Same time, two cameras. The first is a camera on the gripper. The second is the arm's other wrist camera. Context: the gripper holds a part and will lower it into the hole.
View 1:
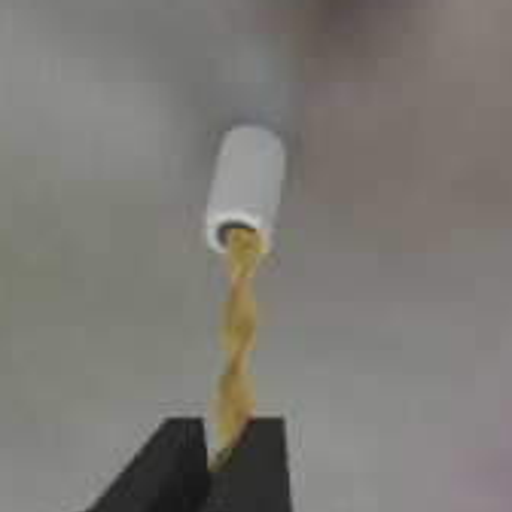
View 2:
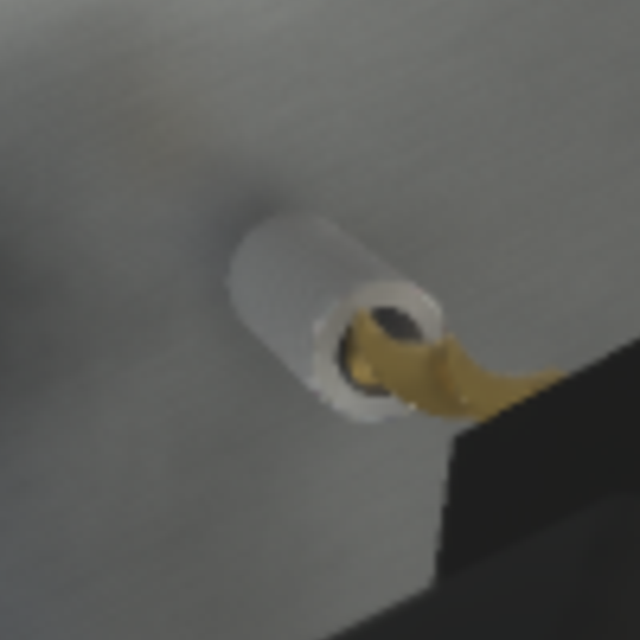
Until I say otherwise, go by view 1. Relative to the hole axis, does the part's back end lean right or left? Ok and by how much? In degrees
right, 5 deg
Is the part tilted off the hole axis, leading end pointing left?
yes
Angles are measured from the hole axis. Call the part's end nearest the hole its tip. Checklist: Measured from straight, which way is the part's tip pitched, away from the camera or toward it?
The tip is pitched 8° toward the camera.
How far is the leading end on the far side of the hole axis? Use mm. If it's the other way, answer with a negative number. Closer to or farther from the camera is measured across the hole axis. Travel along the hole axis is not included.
-1.4
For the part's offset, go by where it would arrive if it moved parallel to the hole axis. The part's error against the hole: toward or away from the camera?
Toward
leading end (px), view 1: [246, 235]
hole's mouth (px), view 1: [237, 236]
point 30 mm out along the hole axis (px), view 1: [213, 359]
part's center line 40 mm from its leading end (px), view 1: [233, 425]
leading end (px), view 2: [363, 347]
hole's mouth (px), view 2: [381, 352]
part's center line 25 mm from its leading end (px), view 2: [501, 395]
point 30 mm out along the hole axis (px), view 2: [519, 469]
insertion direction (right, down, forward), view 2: [-0.43, -0.33, 0.84]
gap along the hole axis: 0.6 mm
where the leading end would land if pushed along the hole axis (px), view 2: [361, 345]
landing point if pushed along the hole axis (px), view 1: [246, 233]
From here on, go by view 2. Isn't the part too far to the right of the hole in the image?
No
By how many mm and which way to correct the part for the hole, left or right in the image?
1.8 mm right
